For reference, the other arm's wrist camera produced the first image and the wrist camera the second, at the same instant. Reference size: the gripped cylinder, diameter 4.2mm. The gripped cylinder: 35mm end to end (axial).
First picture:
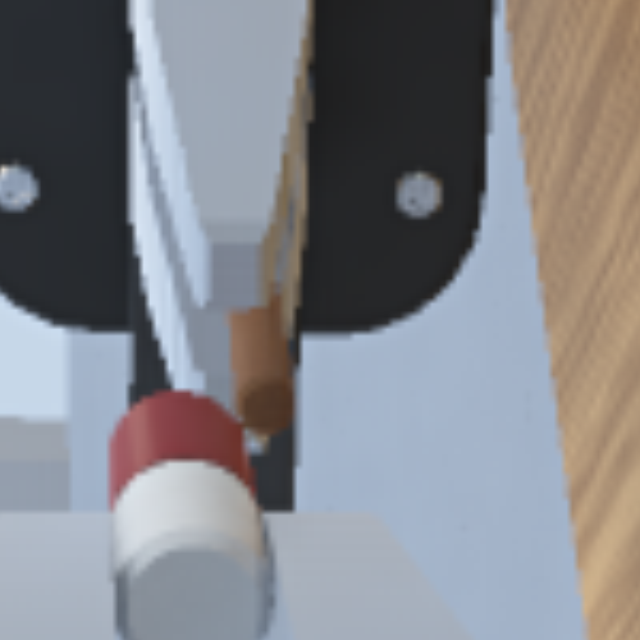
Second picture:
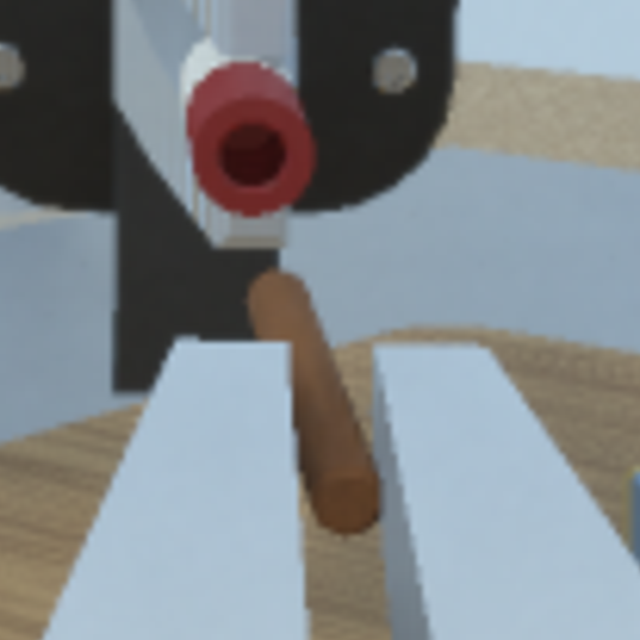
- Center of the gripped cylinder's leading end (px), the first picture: [265, 407]
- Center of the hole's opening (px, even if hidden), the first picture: [177, 457]
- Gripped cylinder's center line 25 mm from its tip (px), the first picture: [256, 321]
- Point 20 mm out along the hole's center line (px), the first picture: [167, 365]
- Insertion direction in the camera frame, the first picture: [0.01, 0.28, -0.96]
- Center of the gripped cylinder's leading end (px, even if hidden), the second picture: [277, 297]
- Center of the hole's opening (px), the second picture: [253, 157]
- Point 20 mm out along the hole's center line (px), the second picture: [272, 230]
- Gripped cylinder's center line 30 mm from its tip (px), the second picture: [336, 467]
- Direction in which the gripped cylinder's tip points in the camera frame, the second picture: [-0.09, -0.26, 0.96]
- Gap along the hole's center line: 13.4 mm
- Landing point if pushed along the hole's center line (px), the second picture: [264, 243]
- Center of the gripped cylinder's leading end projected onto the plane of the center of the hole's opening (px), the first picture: [279, 472]
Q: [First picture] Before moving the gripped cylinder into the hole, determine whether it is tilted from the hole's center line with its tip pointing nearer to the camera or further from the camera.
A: Nearer
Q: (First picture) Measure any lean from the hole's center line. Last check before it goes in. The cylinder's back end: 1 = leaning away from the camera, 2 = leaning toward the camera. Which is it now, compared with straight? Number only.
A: 1
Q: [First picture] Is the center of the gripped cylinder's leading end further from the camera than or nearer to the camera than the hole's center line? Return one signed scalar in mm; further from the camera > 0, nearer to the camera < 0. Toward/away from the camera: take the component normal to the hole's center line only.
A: 2.0
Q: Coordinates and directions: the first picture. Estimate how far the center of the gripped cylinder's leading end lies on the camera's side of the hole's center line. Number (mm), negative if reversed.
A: -2.0
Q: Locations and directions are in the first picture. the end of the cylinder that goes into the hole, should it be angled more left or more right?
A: right
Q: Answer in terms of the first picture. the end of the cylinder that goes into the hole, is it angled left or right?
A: left
